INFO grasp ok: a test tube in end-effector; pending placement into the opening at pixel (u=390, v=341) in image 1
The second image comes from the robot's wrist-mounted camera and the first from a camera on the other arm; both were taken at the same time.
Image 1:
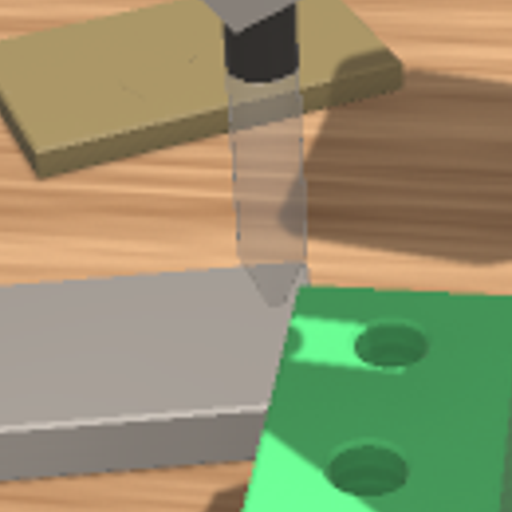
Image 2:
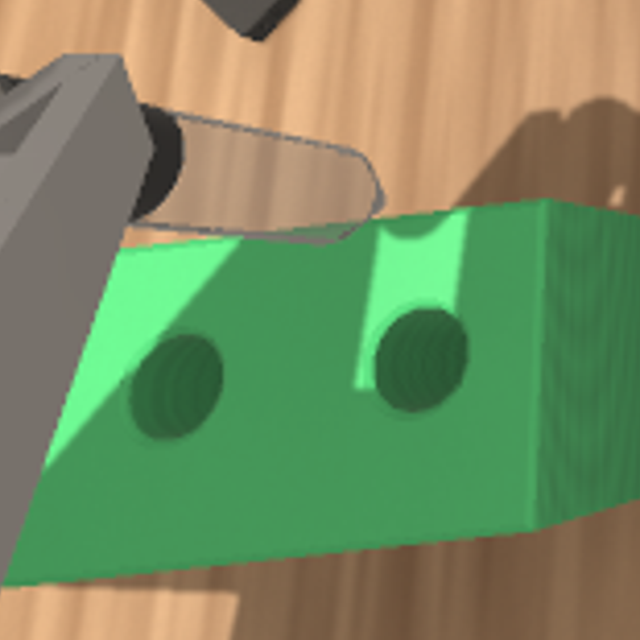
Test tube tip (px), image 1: (275, 302)
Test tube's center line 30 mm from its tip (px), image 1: (263, 90)
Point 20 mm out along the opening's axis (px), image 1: (387, 205)
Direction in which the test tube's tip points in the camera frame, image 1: [0.04, 0.86, 0.52]
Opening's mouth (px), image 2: (416, 358)
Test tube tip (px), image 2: (375, 201)
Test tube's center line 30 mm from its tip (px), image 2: (159, 169)
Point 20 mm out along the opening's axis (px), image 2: (290, 364)
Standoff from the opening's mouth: 6 mm
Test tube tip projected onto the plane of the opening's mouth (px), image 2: (409, 207)
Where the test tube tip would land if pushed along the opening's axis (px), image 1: (278, 344)
